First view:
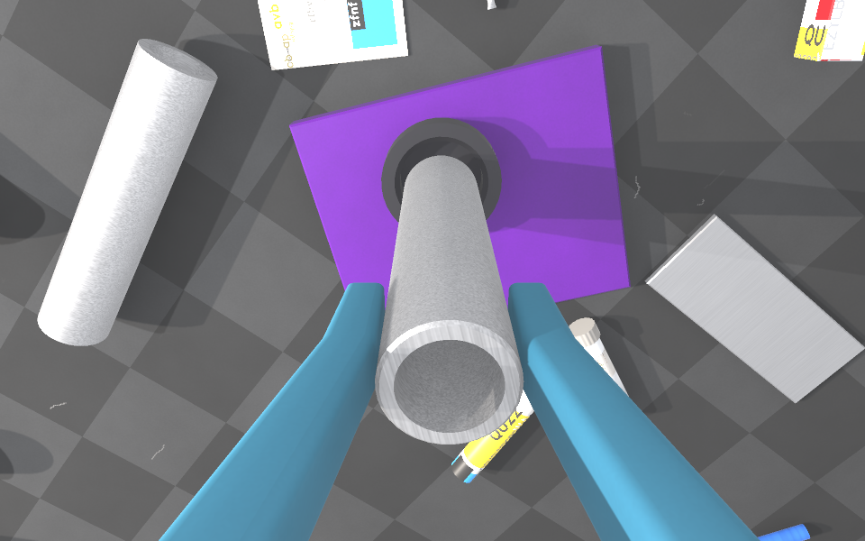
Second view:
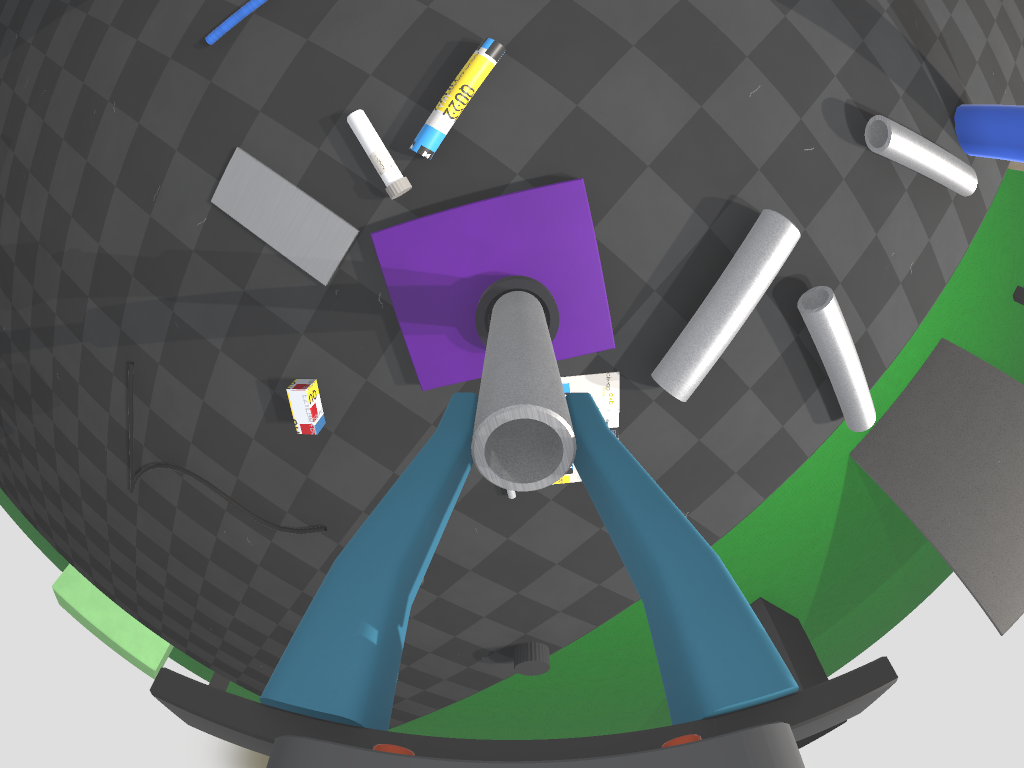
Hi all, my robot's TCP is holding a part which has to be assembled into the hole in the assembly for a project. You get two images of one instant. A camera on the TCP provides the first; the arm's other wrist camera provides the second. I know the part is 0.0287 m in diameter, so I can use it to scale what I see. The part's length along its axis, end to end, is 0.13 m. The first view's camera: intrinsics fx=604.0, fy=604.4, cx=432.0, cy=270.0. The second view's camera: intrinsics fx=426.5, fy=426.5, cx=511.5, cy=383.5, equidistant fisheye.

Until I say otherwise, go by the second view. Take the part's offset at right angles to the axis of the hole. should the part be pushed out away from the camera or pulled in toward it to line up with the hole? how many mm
pushed out away from the camera, 2.8 mm
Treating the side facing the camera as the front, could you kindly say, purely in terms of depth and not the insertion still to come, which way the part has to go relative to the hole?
Toward the back
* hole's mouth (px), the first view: (441, 183)
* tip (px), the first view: (440, 192)
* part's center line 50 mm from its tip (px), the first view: (442, 238)
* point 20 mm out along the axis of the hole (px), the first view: (442, 199)
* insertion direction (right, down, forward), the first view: [0.00, -0.41, 0.91]
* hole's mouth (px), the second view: (517, 320)
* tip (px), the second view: (517, 316)
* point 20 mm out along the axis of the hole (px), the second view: (517, 331)
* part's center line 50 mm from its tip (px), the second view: (519, 348)
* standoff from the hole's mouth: 1.5 mm
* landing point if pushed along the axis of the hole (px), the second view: (517, 315)
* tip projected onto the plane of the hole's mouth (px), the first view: (440, 191)
